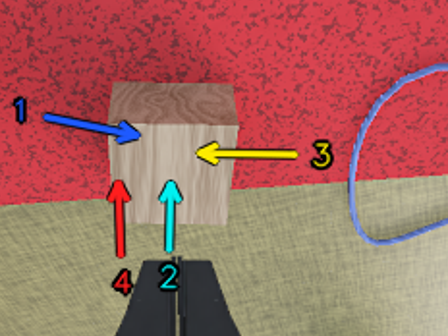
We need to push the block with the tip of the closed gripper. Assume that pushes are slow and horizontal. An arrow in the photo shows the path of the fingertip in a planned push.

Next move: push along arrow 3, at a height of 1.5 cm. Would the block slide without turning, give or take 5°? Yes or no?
Yes
